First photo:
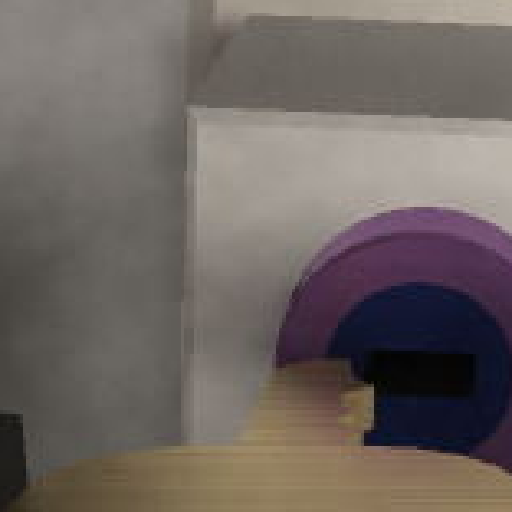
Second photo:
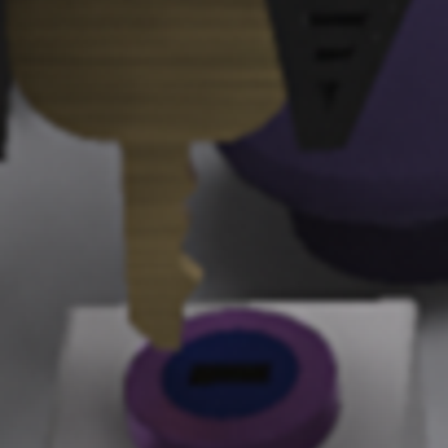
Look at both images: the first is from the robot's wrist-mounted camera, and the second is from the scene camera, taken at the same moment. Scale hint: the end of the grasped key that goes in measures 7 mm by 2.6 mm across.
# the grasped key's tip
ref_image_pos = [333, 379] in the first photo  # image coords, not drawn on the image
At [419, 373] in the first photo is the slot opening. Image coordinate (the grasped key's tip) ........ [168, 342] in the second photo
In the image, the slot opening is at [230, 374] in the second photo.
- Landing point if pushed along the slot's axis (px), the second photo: [172, 368]
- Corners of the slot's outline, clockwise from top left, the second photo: [191, 363], [272, 362], [269, 384], [187, 386]

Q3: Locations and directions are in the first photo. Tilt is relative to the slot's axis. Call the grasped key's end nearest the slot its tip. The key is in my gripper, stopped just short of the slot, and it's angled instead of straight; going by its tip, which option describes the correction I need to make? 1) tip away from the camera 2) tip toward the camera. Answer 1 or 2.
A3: 2

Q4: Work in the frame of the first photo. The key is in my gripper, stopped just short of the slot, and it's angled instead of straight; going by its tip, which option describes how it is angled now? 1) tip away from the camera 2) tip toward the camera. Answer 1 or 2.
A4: 1
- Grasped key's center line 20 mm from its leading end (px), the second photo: [160, 155]
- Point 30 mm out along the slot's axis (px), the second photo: [202, 130]
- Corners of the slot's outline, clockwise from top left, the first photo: [364, 349], [476, 354], [474, 398], [363, 393]
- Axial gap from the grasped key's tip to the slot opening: 3.3 mm
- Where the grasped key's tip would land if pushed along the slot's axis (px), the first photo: [339, 356]

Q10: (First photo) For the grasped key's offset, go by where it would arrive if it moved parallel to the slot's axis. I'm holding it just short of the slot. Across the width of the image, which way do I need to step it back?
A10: To the right.
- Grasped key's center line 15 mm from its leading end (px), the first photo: [308, 442]
